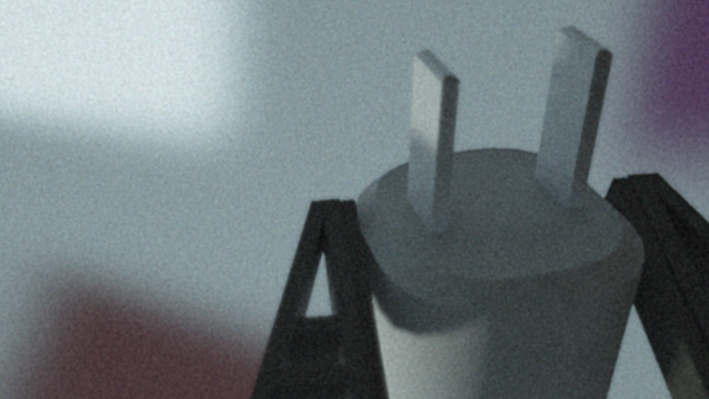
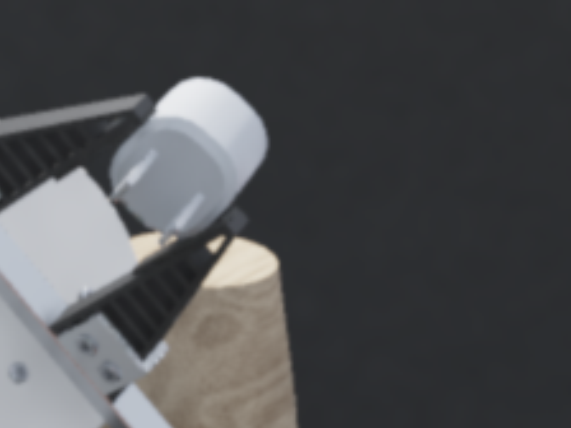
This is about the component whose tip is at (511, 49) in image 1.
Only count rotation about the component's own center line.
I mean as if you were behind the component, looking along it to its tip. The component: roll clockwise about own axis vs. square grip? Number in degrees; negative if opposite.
9

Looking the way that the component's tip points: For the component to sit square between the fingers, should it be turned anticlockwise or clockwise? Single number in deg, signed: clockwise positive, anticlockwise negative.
-9

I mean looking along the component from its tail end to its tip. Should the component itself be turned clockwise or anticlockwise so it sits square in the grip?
Anticlockwise
